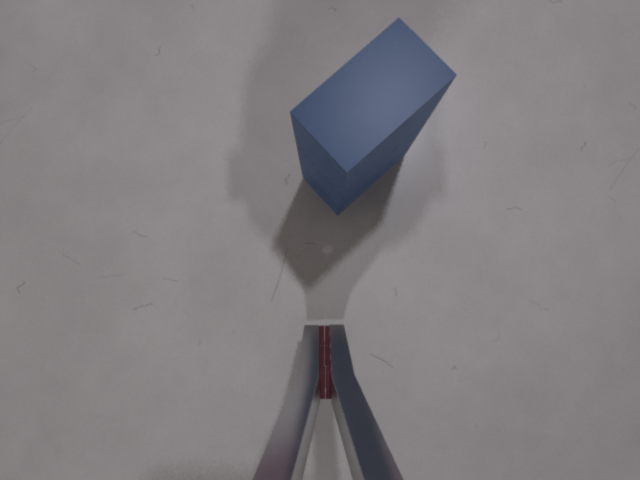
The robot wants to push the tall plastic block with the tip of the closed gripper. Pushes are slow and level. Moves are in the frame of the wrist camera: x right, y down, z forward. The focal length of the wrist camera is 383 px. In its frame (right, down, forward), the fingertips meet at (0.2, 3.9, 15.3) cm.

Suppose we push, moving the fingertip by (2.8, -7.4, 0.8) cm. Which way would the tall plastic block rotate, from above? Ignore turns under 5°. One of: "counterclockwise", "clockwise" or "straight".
counterclockwise

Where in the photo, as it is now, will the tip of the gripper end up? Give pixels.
(391, 156)

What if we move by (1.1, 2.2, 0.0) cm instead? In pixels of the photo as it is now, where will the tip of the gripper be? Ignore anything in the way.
(352, 393)

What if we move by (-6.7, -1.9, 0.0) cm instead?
(157, 289)

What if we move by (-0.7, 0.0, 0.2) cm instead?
(307, 336)

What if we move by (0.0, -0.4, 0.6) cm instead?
(324, 323)
